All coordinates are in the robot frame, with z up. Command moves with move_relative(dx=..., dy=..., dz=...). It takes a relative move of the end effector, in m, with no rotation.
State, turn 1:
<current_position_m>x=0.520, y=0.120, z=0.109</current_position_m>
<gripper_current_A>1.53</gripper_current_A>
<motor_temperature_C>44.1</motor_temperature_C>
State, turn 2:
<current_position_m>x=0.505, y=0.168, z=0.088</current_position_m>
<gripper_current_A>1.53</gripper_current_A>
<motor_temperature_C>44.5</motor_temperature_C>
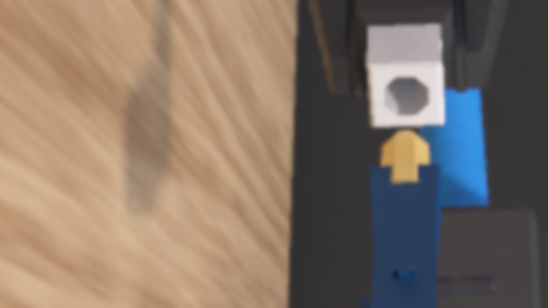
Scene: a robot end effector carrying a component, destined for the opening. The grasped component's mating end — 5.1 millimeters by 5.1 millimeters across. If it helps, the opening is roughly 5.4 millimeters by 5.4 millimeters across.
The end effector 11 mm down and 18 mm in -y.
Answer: move_relative(dx=0.000, dy=-0.018, dz=-0.011)
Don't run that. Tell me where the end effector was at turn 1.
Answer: x=0.520, y=0.120, z=0.109
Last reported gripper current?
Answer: 1.53 A
